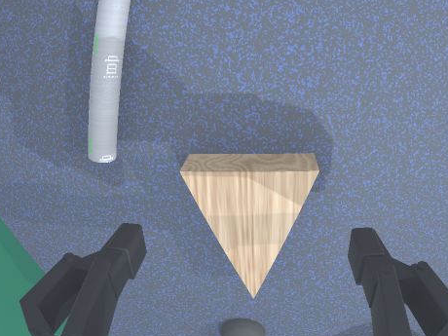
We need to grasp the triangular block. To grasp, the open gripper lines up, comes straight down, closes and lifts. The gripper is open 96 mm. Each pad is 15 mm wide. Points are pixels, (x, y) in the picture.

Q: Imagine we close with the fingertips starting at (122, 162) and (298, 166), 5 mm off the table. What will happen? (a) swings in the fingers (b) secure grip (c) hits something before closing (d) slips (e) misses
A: c
